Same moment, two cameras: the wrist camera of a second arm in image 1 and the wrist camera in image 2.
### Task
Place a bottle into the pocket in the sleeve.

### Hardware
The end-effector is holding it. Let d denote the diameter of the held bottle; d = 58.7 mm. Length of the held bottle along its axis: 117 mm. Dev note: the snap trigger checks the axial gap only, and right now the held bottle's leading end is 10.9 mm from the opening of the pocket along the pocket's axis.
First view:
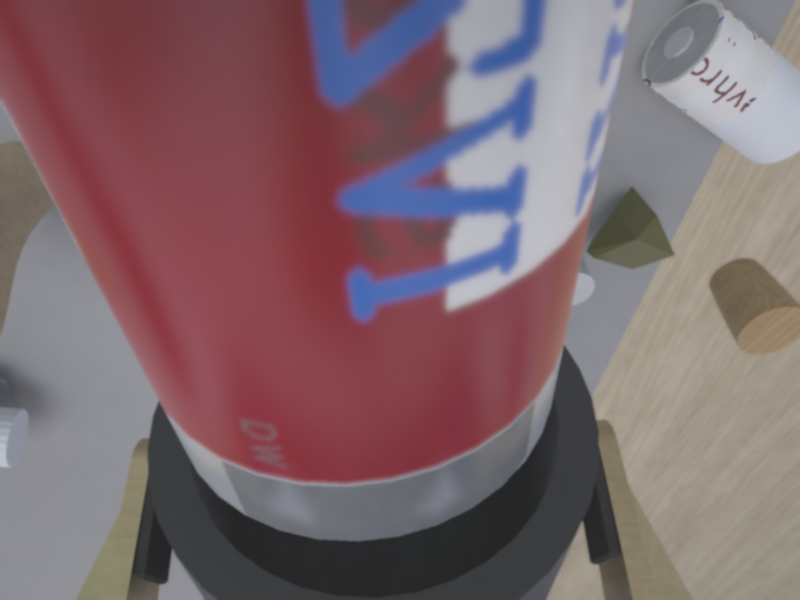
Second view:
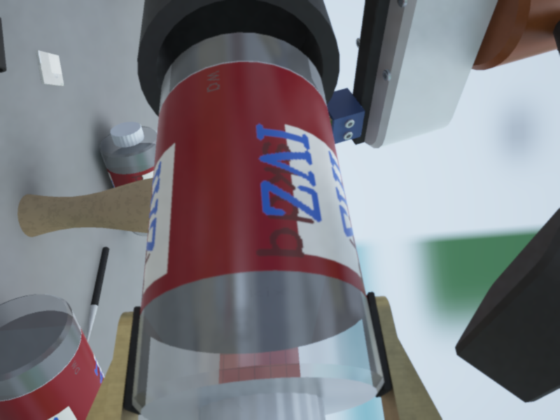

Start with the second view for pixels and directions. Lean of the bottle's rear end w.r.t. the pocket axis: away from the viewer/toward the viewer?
away
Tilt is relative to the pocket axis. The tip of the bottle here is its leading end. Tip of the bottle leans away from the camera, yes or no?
No
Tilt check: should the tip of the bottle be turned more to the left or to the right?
left
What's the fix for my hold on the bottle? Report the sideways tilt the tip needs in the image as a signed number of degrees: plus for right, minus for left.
-2°
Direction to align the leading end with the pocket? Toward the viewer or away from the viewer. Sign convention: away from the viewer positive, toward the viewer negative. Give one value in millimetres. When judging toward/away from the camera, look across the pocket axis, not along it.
-1.0
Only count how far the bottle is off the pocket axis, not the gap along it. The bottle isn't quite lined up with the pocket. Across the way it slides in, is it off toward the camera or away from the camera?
away
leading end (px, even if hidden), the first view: (365, 368)
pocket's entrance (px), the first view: (374, 407)
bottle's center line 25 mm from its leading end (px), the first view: (349, 248)
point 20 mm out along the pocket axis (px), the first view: (369, 331)
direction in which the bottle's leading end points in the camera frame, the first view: [0.05, 0.71, 0.70]
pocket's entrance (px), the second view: (241, 79)
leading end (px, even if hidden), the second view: (243, 100)
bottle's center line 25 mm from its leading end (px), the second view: (246, 151)
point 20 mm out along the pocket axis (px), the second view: (245, 114)
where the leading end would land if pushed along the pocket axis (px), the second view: (241, 81)
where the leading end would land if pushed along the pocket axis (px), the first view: (368, 407)
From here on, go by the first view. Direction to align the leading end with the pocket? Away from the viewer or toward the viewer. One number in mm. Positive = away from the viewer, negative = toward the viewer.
-0.1
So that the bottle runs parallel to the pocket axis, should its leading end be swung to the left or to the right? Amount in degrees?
2° left
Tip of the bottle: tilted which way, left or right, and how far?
2° to the right
